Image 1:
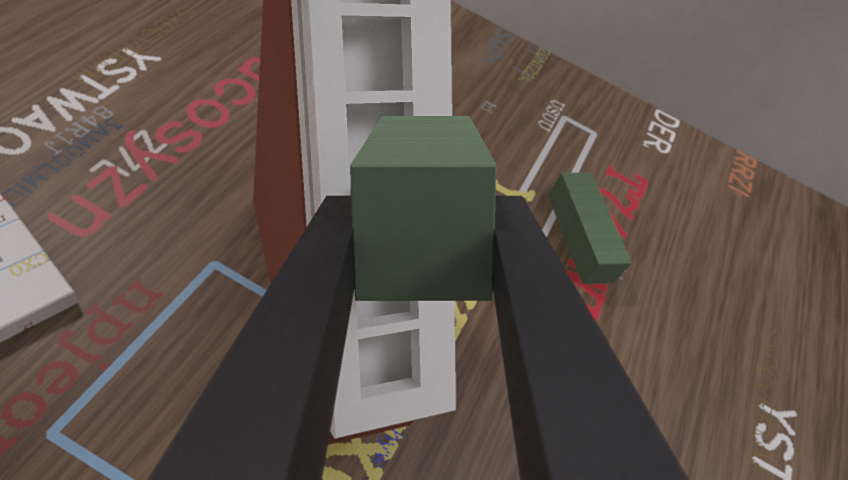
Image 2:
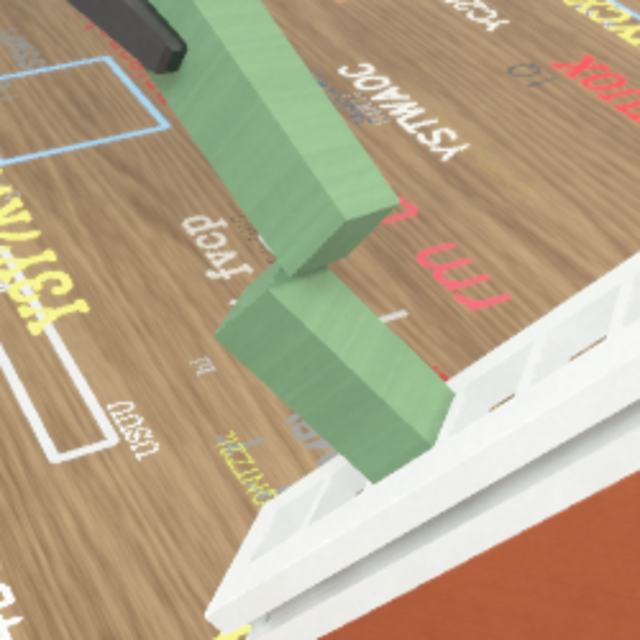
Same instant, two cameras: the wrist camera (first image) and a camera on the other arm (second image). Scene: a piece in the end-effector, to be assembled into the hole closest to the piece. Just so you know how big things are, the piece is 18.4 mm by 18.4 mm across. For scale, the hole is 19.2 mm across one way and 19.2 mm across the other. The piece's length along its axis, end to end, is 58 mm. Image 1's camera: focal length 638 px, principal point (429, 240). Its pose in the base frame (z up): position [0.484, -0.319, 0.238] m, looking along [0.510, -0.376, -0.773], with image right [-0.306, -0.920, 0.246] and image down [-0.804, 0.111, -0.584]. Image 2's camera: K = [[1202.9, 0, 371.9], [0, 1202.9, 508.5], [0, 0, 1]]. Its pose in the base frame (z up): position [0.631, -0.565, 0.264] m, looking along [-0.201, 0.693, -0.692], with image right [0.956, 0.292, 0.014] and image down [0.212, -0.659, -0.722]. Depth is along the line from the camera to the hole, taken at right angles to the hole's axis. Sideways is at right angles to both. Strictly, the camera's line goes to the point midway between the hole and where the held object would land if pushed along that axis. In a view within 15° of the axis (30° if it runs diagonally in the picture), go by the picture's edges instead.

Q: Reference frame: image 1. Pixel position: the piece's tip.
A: (425, 159)
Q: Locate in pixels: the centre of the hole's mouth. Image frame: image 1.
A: (381, 138)
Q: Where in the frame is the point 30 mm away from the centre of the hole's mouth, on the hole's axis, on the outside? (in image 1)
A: (423, 146)
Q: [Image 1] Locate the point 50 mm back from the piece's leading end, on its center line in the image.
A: (423, 219)
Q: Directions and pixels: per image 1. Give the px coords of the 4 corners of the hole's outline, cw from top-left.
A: (346, 103), (413, 101), (415, 170), (349, 175)
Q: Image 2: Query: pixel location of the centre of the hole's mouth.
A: (489, 390)
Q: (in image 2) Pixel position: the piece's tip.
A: (346, 240)
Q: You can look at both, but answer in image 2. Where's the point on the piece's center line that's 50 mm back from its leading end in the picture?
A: (198, 29)
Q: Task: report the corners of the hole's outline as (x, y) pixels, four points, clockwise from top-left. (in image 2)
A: (467, 384), (534, 339), (514, 397), (444, 441)
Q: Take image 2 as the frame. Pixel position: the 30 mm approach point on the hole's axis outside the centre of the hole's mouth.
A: (384, 285)
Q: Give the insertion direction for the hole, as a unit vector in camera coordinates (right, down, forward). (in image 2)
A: [0.70, 0.64, 0.31]
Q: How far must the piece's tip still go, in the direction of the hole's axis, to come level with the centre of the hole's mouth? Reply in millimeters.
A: 40.6 mm
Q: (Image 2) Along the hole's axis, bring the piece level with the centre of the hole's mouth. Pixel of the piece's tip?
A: (488, 382)
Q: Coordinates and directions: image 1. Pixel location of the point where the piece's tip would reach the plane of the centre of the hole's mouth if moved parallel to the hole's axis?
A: (368, 145)
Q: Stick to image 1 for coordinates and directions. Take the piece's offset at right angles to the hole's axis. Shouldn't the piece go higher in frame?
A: Yes
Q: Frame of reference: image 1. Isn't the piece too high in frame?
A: No
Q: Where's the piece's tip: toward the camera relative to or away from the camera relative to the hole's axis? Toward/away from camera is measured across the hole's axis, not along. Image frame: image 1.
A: Toward
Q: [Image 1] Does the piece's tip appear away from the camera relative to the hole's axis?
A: No
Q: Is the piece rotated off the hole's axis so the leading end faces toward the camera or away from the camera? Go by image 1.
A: Away
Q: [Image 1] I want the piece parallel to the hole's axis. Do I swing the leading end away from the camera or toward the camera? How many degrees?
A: Toward, 21.6°
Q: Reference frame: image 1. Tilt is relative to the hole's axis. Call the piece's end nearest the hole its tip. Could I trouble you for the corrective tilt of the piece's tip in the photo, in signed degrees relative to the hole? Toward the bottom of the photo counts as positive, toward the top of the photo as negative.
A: +9.1°
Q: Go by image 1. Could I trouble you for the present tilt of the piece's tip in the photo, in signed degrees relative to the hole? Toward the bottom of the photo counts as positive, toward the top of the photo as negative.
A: -9.1°
